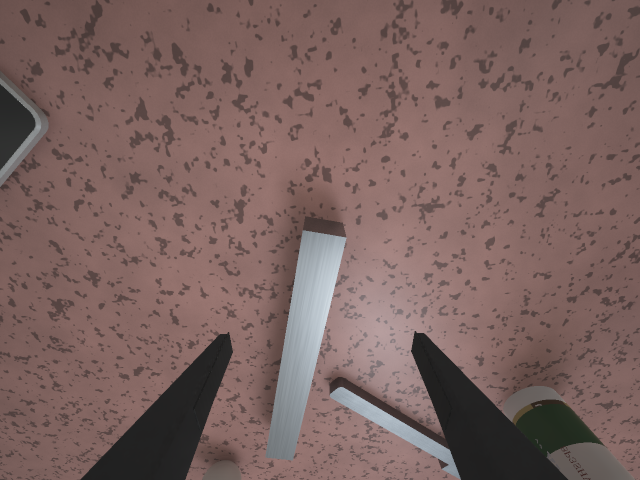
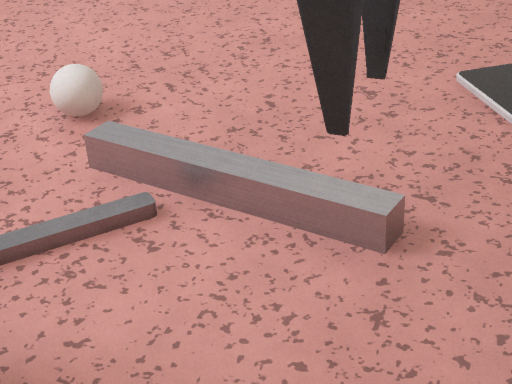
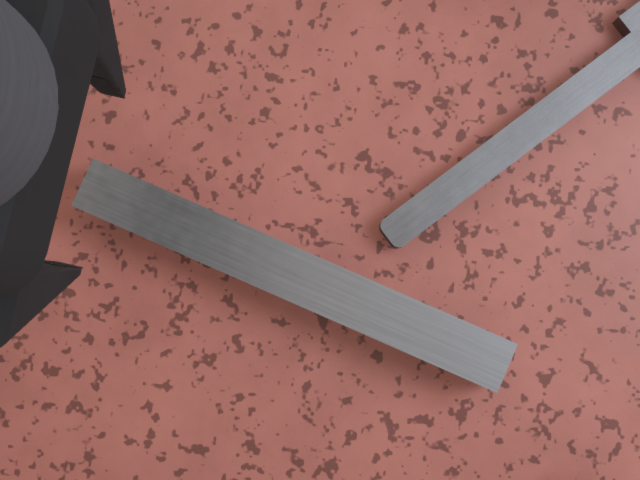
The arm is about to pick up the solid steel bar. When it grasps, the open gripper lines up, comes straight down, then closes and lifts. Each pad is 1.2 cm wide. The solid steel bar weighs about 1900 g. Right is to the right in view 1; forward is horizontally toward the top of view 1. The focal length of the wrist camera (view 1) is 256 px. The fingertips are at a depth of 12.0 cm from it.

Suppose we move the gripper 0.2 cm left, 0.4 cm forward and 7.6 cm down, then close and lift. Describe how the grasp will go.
It swings in the fingers, since they grip too far from its center of mass.

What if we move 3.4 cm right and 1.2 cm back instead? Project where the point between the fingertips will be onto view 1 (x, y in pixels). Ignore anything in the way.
(392, 359)

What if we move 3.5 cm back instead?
(321, 393)
